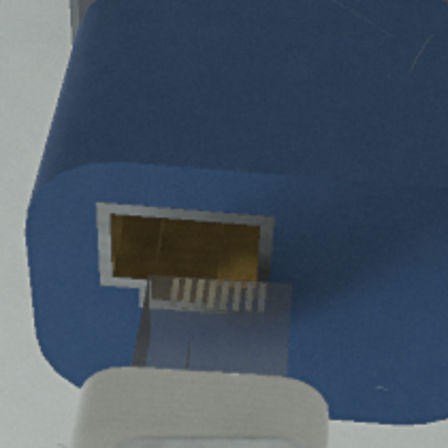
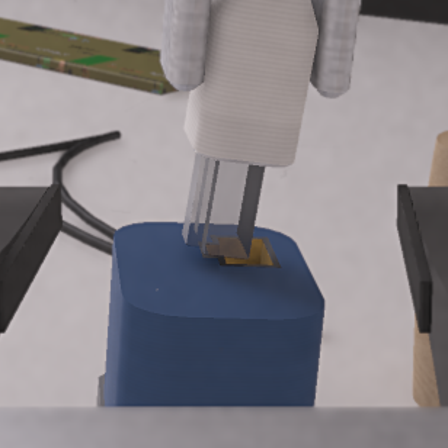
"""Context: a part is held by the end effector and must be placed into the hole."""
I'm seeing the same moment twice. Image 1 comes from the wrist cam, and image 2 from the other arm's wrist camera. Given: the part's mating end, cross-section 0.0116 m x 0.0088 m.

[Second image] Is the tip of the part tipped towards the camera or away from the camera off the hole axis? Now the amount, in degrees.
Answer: Towards, 0.7°
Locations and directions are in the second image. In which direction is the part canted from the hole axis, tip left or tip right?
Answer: Left
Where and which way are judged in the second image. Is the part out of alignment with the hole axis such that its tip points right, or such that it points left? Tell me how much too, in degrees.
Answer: Left, 4.9°
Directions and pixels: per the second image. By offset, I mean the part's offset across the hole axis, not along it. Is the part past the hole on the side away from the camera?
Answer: No
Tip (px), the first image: [219, 308]
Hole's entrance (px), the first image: [184, 251]
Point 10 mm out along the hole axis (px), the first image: [171, 341]
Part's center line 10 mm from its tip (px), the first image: [209, 392]
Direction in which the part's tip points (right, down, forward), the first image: [0.08, -0.68, 0.73]
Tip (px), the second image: [220, 244]
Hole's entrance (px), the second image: [244, 251]
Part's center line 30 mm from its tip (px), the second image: [255, 47]
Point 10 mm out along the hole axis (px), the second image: [250, 188]
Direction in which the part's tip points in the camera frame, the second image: [-0.18, 0.95, 0.26]
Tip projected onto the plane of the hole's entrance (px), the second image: [219, 257]
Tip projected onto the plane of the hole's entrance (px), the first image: [221, 292]
